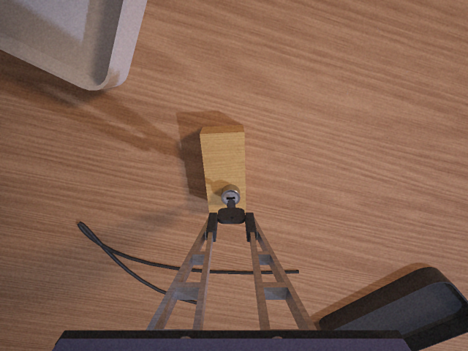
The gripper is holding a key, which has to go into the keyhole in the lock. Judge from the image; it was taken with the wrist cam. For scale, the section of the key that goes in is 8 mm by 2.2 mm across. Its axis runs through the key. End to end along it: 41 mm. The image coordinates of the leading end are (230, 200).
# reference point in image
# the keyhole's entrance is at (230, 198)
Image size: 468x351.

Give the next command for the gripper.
Tilt the key's back end 10° further from the camera, pivoting on its leading end. Roll it 3° anticlockwise, as seen from its back end. Move the key 0.0006 m nearer to the camera. Then guide it straight in.
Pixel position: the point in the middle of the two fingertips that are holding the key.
(231, 217)
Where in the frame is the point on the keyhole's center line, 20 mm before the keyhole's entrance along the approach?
(230, 210)
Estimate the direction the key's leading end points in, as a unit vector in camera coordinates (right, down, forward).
[-0.02, -0.31, 0.95]
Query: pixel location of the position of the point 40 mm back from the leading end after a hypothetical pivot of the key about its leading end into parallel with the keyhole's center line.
(230, 228)
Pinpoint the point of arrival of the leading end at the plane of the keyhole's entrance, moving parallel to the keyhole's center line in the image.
(230, 198)
